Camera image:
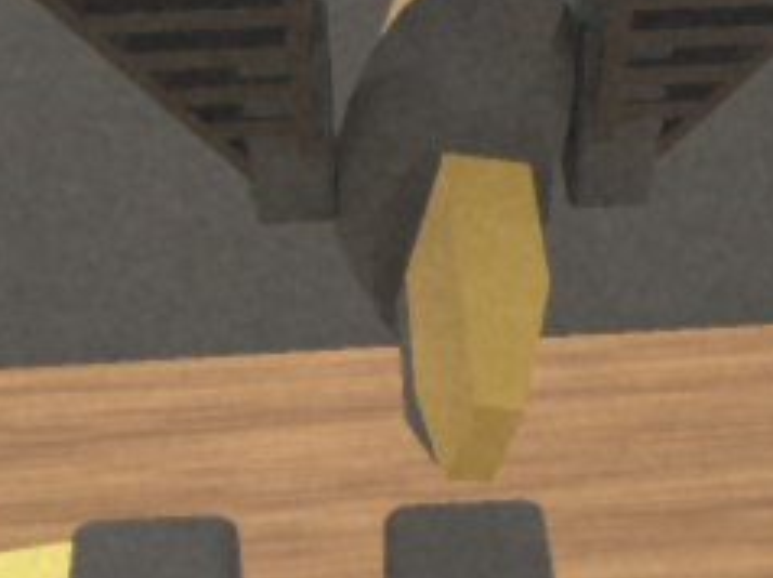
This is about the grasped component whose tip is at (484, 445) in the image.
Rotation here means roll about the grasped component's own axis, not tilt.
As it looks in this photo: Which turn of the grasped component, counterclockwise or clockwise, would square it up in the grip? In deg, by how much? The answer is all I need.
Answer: Counterclockwise, 13°
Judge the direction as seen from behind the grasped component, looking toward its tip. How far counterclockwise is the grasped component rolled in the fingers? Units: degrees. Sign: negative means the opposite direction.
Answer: 13
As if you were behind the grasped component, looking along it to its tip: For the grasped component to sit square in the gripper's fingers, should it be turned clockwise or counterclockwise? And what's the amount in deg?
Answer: Clockwise, 13°
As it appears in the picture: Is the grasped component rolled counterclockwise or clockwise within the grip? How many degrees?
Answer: Clockwise, 13°
